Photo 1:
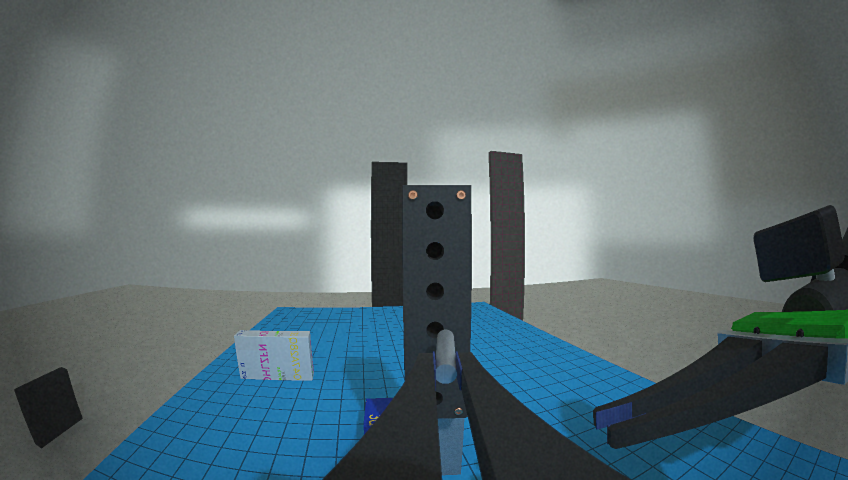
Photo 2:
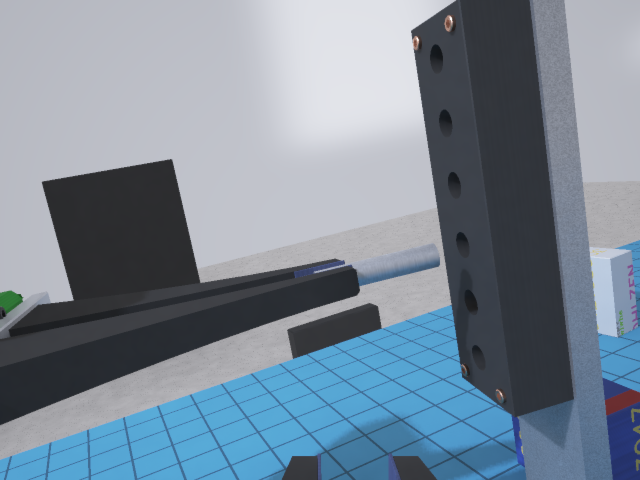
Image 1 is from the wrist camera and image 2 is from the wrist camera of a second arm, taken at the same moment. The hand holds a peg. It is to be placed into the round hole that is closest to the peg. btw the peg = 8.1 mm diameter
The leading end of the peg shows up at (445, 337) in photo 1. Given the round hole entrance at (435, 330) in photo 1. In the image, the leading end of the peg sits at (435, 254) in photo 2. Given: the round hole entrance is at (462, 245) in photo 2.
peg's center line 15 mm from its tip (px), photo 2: (392, 265)
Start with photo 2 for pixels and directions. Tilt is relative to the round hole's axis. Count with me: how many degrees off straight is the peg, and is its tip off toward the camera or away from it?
4 degrees, toward the camera.
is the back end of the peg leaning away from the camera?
yes
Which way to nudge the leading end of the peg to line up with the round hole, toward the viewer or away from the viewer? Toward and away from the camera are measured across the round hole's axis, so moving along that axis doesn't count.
away
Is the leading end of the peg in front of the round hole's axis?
yes
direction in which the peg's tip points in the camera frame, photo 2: [0.97, -0.23, 0.12]
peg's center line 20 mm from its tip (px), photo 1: (445, 353)
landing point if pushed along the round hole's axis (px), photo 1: (443, 329)
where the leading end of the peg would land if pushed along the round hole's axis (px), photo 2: (469, 246)
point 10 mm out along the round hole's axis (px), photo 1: (435, 335)
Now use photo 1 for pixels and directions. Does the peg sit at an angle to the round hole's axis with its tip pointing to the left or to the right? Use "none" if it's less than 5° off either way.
none
